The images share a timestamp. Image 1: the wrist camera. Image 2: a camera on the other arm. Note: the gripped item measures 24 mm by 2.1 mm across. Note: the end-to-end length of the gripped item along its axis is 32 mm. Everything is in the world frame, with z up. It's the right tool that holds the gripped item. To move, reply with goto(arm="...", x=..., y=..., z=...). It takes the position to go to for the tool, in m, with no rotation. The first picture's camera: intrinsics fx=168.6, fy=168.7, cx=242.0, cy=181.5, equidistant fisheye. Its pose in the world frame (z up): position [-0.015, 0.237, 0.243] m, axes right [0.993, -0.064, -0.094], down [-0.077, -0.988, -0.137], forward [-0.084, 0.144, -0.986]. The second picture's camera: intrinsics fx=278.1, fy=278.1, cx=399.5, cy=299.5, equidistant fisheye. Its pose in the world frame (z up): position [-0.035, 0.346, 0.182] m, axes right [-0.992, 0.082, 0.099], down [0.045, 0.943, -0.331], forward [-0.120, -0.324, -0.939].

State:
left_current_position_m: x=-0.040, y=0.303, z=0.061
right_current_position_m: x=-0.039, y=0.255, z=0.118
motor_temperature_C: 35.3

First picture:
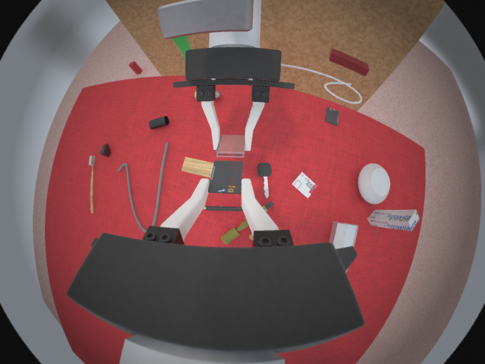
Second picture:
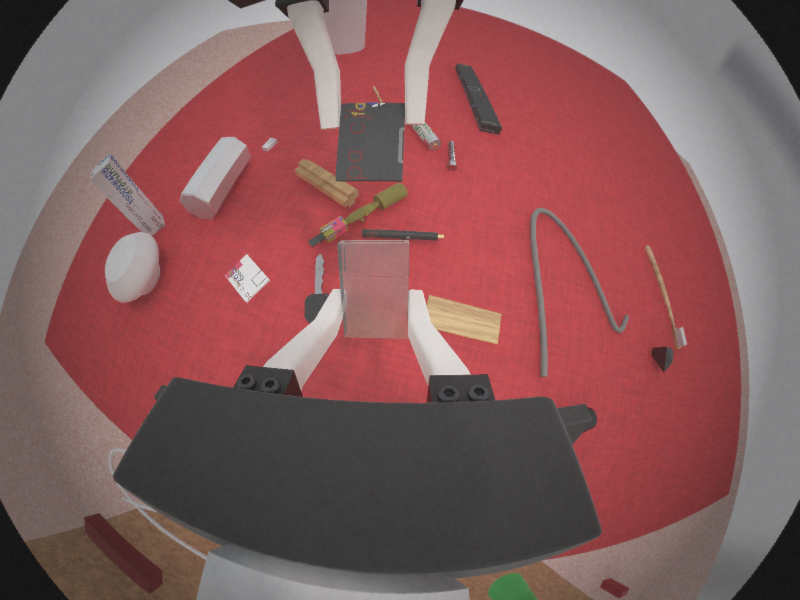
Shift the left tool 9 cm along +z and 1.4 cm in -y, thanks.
goto(arm="left", x=-0.040, y=0.289, z=0.151)
